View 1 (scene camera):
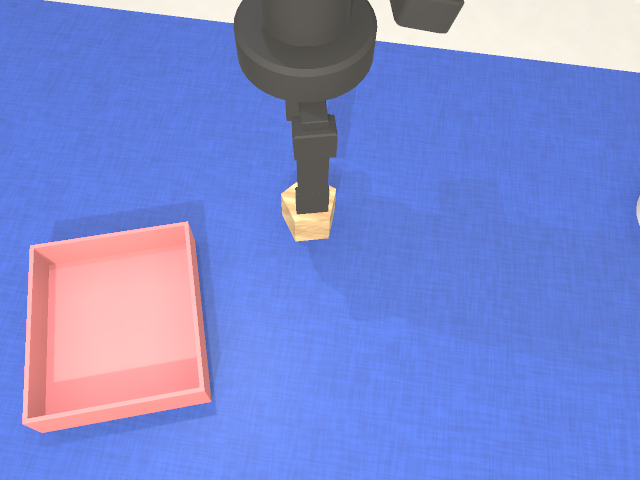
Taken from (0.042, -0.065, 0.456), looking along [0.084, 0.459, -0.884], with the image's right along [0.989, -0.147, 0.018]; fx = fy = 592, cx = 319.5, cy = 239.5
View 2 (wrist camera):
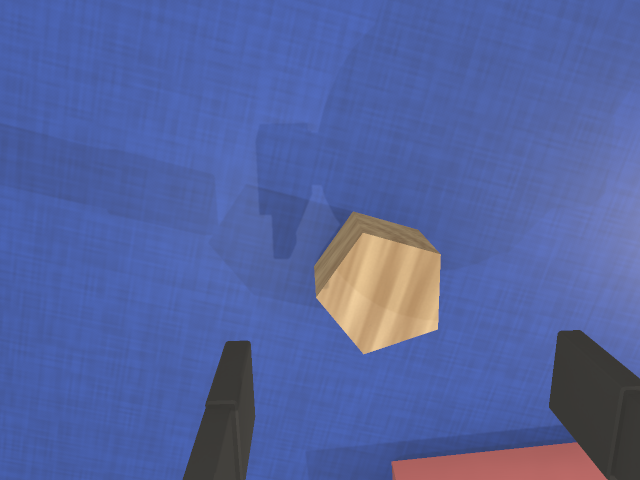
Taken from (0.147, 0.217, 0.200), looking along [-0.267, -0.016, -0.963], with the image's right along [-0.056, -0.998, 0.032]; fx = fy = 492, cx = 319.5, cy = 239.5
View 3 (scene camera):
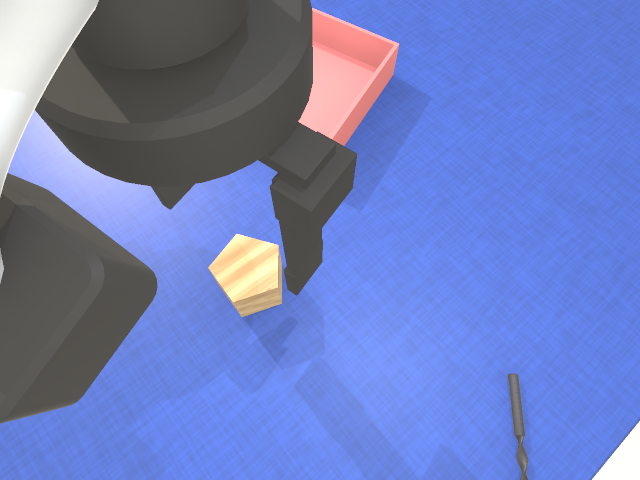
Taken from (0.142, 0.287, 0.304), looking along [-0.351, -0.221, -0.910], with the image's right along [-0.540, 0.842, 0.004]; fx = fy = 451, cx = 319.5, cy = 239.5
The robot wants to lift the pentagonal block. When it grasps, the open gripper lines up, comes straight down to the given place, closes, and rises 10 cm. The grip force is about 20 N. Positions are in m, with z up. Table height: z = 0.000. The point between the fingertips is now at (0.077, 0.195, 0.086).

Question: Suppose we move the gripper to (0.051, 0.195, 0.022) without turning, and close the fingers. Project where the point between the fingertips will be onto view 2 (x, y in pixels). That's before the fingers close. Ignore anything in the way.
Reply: (373, 347)

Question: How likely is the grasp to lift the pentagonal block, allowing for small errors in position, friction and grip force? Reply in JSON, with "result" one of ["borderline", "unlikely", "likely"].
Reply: {"result": "unlikely"}

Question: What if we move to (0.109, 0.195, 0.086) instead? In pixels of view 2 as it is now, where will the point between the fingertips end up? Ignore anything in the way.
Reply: (402, 258)
